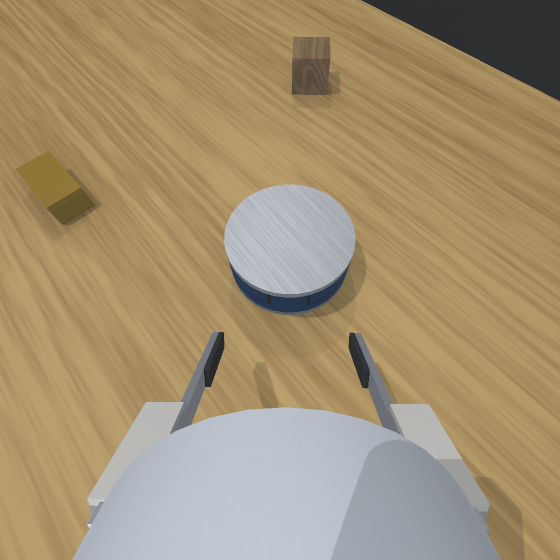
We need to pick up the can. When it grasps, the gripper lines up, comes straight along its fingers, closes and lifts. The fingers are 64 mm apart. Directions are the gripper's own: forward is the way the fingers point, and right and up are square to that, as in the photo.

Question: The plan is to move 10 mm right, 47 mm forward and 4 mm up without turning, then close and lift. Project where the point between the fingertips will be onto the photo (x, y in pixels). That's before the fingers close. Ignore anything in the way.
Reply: (302, 298)

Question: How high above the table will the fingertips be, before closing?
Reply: 17 mm

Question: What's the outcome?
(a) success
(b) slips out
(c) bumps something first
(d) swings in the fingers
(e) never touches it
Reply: c

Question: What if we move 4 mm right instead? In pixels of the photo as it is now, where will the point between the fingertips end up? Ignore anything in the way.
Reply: (294, 340)

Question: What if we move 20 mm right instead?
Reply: (325, 340)

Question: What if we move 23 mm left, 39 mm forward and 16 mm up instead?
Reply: (248, 285)
